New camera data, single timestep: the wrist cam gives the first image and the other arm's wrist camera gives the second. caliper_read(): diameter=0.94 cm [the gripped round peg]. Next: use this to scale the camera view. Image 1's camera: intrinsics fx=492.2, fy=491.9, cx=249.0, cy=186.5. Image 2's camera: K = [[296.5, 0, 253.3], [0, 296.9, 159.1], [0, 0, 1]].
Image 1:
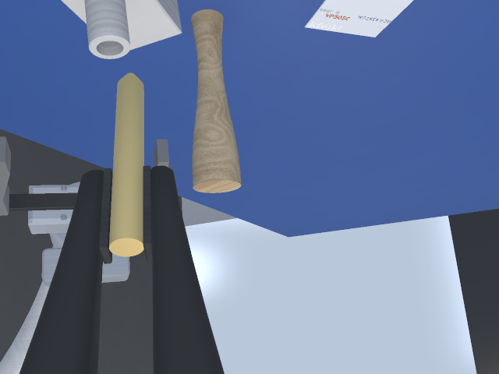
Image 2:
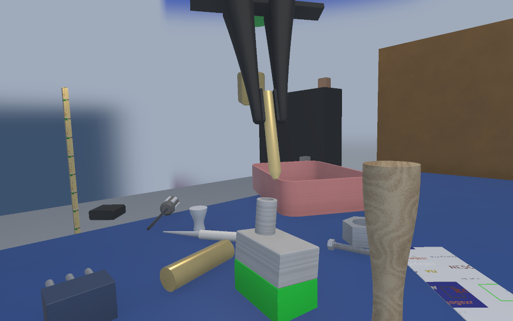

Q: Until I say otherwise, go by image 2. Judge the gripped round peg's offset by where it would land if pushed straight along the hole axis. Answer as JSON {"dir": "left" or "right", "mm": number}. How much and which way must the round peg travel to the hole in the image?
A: {"dir": "left", "mm": 5.7}
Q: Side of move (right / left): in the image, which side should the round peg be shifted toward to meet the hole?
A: Left
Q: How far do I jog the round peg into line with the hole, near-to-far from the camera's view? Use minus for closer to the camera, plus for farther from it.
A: -4.8 mm
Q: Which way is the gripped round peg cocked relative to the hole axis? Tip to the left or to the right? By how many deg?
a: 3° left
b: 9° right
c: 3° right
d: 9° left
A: b
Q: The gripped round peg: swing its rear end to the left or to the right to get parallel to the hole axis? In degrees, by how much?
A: 9° right
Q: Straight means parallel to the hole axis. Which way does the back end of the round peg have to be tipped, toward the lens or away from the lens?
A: Toward the lens
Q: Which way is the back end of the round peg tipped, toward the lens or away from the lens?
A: Away from the lens
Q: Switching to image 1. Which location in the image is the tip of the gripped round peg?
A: (130, 76)
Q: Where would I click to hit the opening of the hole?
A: (110, 48)
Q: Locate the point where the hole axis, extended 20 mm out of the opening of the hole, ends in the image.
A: (114, 95)
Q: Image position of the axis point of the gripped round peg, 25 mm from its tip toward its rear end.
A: (129, 123)
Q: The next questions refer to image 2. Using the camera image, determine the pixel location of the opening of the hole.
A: (267, 199)
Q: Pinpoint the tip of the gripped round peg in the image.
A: (275, 179)
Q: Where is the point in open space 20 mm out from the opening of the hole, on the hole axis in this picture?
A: (268, 172)
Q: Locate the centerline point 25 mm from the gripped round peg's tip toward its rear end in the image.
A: (272, 148)
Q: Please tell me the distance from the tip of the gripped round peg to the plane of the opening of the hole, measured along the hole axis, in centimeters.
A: 1.48
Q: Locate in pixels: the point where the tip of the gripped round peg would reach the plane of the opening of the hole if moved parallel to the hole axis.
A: (274, 198)
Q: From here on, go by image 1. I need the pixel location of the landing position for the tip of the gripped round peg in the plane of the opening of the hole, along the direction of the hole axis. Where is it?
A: (126, 42)
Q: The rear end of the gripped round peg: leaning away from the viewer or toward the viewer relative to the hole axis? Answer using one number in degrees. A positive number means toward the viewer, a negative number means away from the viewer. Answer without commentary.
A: 22
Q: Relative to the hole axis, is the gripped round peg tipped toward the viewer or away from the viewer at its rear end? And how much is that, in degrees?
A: 22° toward
